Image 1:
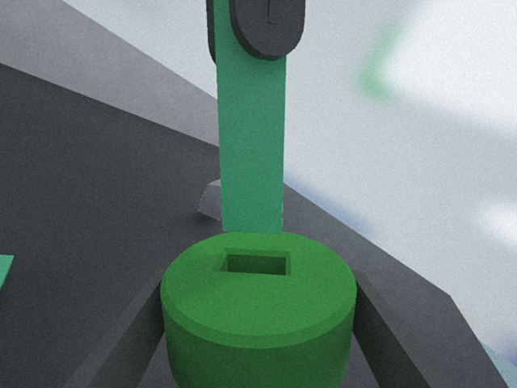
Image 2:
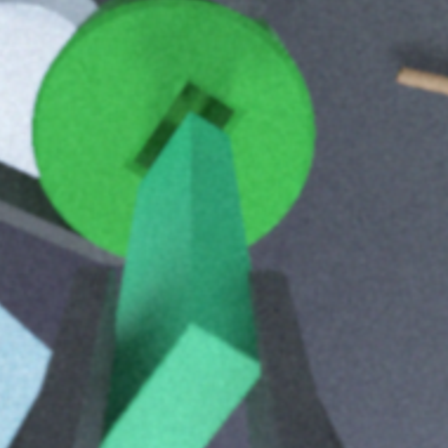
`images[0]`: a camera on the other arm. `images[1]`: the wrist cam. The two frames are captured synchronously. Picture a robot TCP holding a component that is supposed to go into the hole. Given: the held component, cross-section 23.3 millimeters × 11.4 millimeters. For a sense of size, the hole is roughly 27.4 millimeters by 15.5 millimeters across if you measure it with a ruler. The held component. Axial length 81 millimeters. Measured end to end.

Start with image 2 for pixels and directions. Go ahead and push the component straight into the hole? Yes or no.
Yes. It's lined up and straight, so slide it straight in.
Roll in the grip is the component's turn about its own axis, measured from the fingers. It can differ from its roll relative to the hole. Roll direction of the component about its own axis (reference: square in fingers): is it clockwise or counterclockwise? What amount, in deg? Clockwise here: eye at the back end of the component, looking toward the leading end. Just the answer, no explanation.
32° clockwise
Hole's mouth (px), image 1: (253, 260)
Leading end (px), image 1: (253, 227)
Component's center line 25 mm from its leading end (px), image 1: (253, 166)
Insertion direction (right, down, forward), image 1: [0.00, 0.97, 0.24]
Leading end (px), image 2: (183, 161)
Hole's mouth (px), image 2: (184, 138)
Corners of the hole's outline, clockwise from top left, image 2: (187, 82), (236, 113), (180, 193), (132, 164)
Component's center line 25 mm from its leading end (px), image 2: (182, 208)
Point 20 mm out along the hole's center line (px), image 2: (183, 169)
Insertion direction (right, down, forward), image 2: [0.00, -0.23, 0.97]
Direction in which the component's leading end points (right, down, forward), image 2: [0.00, -0.23, 0.97]
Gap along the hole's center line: 15.2 mm
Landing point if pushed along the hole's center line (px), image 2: (184, 138)
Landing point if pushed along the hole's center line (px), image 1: (253, 260)
